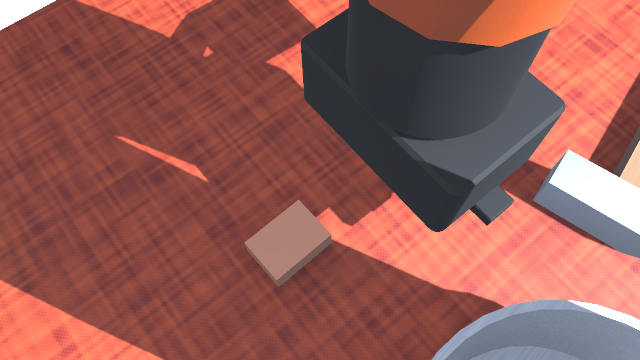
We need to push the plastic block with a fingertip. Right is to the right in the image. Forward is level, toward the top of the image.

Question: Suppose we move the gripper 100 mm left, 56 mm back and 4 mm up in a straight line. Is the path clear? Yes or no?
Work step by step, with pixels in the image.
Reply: Path of the gripper's tip: [397, 182] to [176, 298]
Height above the table: 6 mm to 10 mm
After 39 mm, a finger hits the plastic block at [330, 235].
Answer: No
